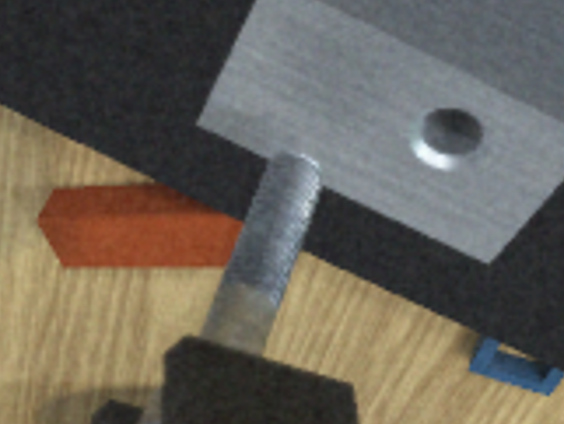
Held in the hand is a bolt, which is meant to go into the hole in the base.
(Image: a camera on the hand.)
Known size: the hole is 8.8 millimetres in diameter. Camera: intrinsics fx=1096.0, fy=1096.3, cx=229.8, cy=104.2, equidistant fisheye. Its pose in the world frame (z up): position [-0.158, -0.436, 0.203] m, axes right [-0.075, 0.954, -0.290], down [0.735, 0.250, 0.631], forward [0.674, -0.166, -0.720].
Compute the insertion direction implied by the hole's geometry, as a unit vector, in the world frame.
[0.00, 0.00, -1.00]
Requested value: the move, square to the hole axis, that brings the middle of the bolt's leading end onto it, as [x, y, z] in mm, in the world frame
[-5.0, 19.0, 0.0]
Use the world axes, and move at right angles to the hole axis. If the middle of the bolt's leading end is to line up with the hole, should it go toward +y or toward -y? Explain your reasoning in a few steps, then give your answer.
Move to the right ≈ 18.7 mm, along [0.04, 1.00, 0.00]
Move further from the camera ≈ -5.8 mm, along [1.00, -0.04, 0.00]
y: 18.7 × 1.0 + -5.8 × -0.04 = 18.9 mm
Final answer: +y
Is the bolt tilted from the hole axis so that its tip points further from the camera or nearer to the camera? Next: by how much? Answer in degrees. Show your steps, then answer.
If it were straight, the bolt would be seen about 46° from end-on
It's seen about 45° from end-on
Its tail end leans 46 - 45 = 1° nearer to the camera, so its tip points further from the camera
Final answer: further, 1°
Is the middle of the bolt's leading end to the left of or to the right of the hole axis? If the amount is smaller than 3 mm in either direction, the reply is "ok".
left
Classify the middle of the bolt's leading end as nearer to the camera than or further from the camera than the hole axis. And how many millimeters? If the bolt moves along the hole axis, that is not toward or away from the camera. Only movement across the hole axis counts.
further, 5.8 mm
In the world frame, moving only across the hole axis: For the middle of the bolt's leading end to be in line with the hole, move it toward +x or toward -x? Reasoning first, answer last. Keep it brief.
Move to the right ≈ 18.7 mm, along [0.04, 1.00, 0.00]
Move further from the camera ≈ -5.8 mm, along [1.00, -0.04, 0.00]
x: 18.7 × 0.04 + -5.8 × 1.0 = -5.1 mm
Final answer: -x
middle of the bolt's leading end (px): [296, 172]
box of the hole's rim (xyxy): [418, 114, 481, 163]
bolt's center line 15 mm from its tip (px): [266, 250]
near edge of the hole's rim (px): [457, 115]
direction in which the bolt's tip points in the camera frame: [0.29, -0.61, 0.74]
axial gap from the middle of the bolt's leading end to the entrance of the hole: 8.7 mm
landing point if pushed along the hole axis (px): [311, 130]
